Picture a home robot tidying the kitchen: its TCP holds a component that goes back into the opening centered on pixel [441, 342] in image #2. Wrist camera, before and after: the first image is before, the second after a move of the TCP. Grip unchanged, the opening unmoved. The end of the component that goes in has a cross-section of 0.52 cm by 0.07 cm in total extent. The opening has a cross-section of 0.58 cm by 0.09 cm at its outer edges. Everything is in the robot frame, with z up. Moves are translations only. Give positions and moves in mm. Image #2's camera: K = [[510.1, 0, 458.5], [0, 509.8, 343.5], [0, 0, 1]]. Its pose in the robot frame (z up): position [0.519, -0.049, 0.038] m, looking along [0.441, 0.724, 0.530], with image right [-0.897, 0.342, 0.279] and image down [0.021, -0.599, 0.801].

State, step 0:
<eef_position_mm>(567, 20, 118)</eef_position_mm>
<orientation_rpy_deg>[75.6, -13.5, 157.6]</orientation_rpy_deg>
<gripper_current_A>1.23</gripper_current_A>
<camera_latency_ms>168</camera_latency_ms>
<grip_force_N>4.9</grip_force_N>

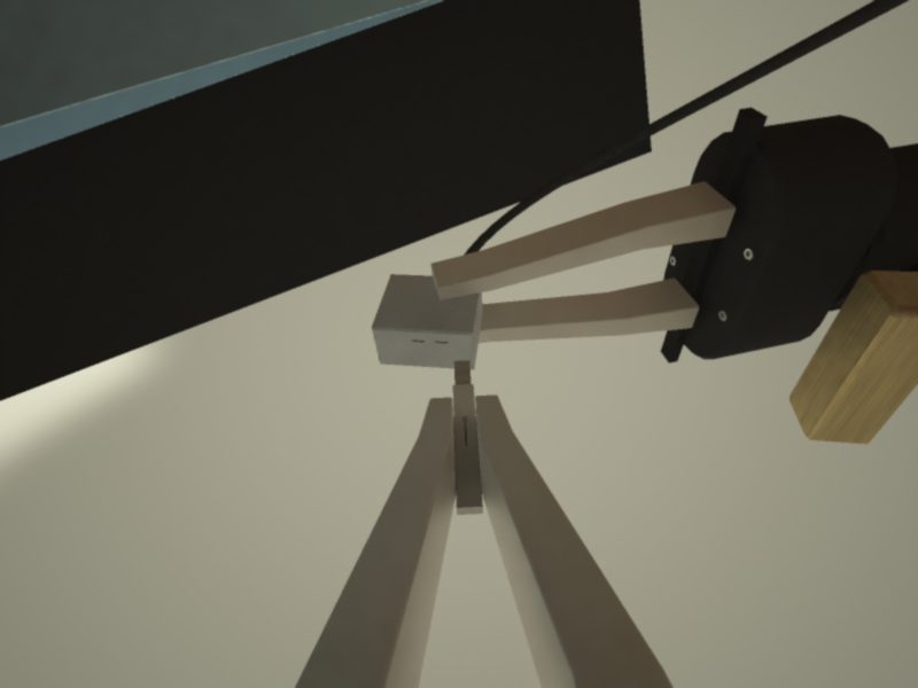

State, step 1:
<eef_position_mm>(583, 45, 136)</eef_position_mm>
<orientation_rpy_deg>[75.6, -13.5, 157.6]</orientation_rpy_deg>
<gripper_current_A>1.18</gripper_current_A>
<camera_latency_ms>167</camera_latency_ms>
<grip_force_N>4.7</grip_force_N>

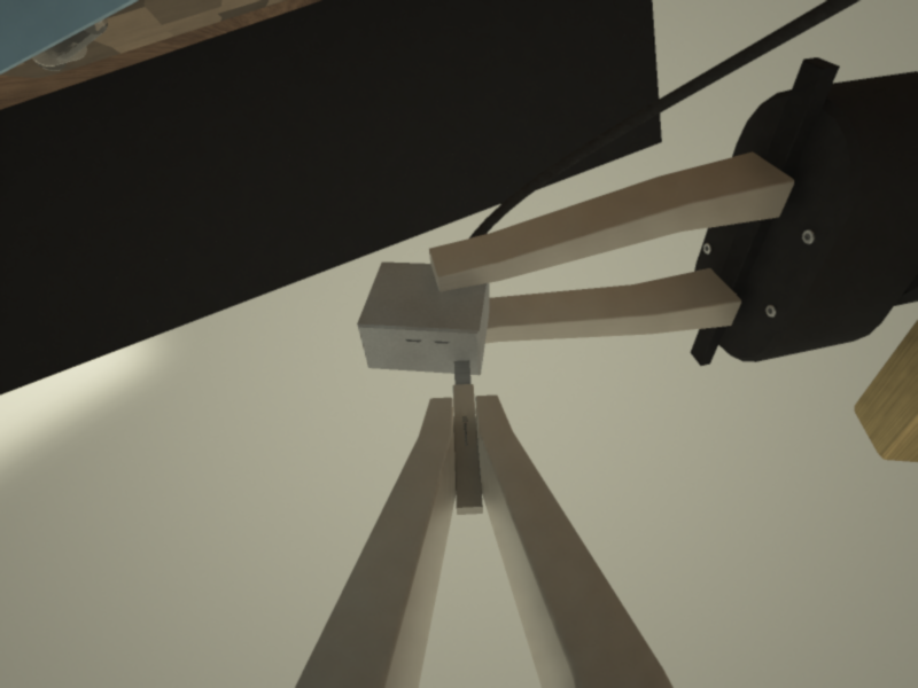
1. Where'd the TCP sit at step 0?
(567, 20, 118)

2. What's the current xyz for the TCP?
(583, 45, 136)
